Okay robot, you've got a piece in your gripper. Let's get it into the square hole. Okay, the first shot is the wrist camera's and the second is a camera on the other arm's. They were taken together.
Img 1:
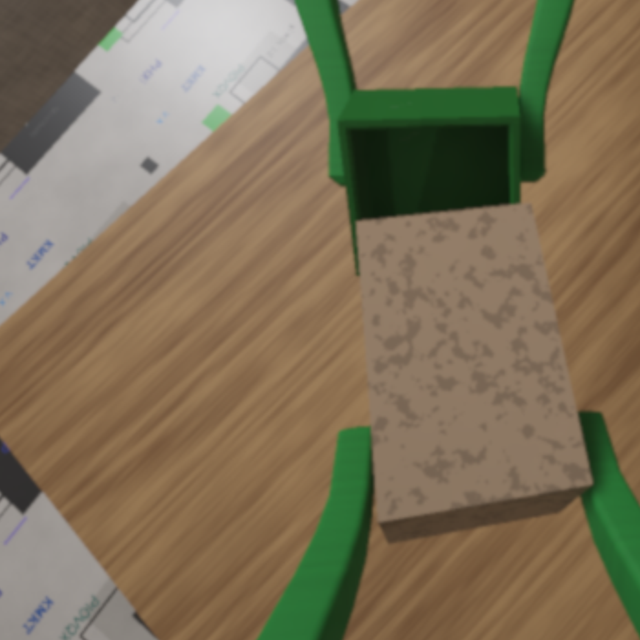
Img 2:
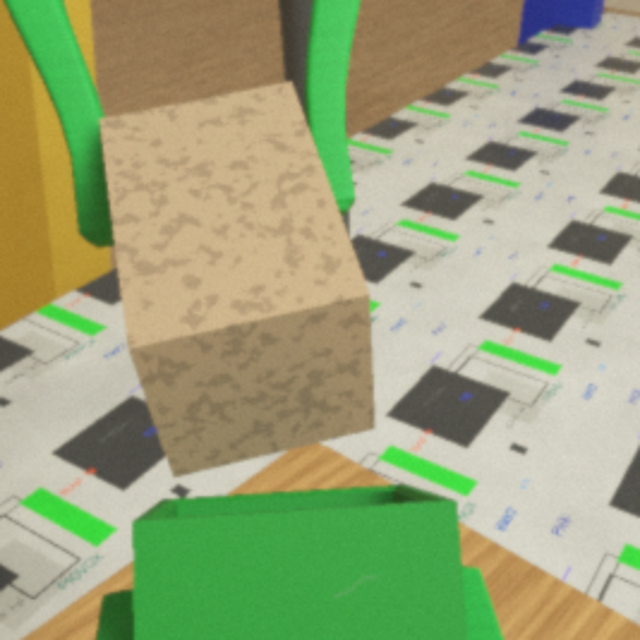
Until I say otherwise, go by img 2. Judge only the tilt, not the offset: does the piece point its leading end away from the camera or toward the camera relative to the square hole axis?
toward

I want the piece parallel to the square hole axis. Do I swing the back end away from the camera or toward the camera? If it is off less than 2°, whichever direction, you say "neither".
toward

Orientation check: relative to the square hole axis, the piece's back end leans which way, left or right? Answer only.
left

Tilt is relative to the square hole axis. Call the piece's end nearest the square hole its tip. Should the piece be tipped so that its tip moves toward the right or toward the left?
Its tip should move toward the left.

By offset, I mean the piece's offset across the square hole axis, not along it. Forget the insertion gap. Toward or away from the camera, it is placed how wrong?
Too far away from the camera

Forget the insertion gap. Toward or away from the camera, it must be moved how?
Toward the camera

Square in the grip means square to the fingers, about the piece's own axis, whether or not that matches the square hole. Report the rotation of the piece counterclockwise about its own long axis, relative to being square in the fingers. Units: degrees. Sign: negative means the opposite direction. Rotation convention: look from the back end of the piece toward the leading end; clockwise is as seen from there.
-1.5

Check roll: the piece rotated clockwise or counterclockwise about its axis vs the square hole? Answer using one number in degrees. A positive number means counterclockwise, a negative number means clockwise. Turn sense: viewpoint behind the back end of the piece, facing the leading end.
-3.1
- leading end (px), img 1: (443, 250)
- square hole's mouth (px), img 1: (434, 200)
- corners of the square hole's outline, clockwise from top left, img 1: (349, 130), (508, 126), (511, 263), (365, 267)
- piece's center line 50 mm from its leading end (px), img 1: (472, 457)
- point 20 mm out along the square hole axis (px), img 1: (427, 236)
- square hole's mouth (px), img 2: (290, 499)
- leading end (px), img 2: (264, 393)
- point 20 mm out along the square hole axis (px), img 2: (284, 381)
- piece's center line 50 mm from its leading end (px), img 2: (219, 208)
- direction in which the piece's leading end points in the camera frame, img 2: [0.24, 0.70, -0.67]
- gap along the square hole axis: 18.4 mm
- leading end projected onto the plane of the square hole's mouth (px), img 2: (269, 498)
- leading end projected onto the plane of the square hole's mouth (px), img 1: (447, 216)
